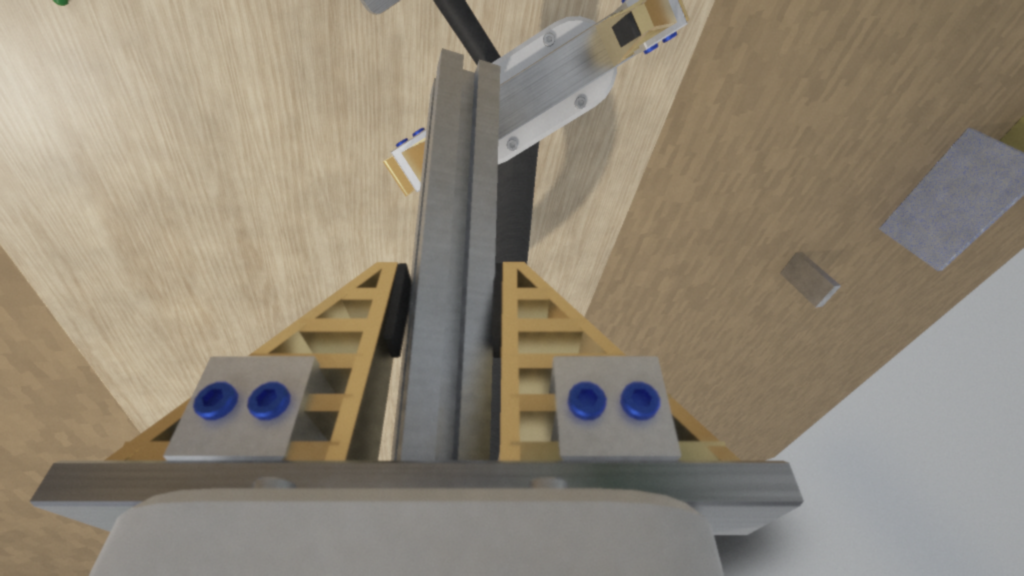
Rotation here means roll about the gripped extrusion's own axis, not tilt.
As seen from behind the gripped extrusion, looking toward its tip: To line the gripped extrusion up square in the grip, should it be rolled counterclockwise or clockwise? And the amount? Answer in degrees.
Counterclockwise, 20°

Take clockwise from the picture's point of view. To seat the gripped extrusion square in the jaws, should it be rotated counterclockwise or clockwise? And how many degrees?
Counterclockwise, 20°

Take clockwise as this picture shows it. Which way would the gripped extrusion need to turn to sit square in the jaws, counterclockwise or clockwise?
Counterclockwise
